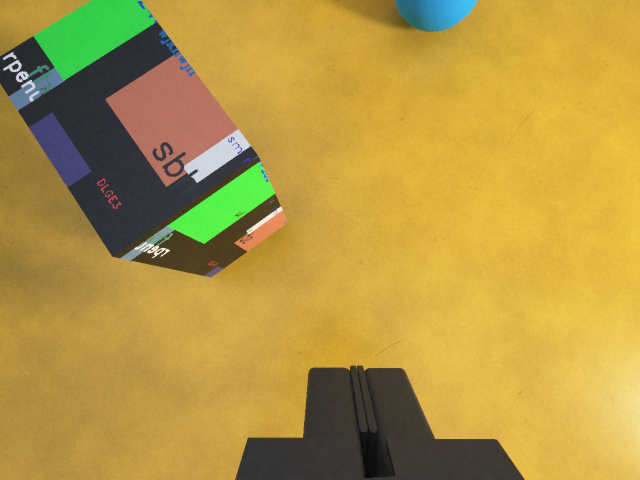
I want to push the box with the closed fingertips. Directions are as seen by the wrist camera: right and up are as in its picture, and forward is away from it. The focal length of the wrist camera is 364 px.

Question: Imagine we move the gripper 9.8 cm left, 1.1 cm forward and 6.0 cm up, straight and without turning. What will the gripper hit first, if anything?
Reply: The box
